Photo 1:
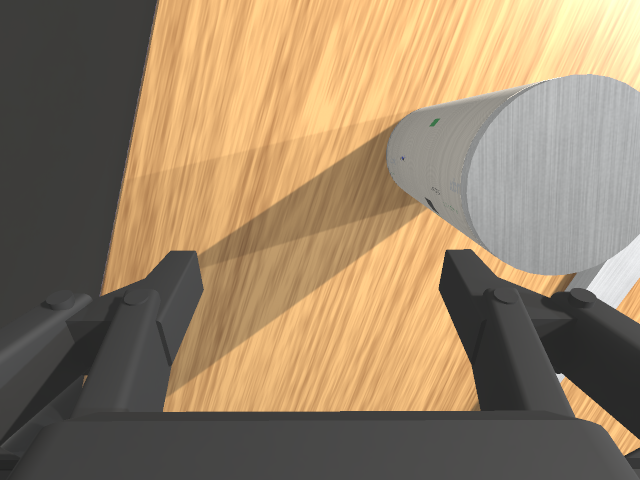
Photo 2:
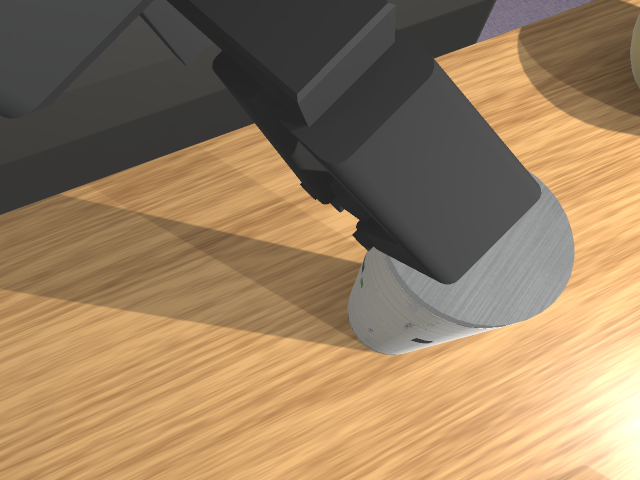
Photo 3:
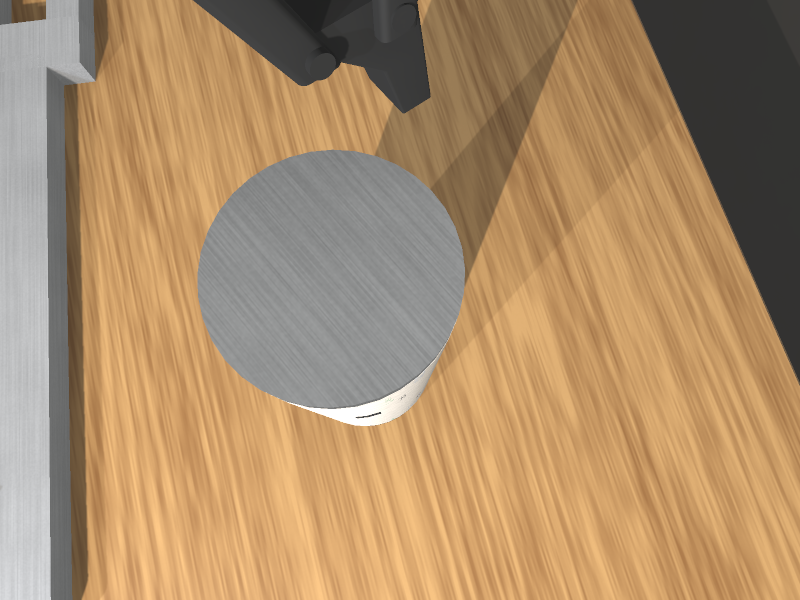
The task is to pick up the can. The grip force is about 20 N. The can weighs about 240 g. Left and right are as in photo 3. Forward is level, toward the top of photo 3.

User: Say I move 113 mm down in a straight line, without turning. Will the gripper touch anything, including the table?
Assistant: Yes
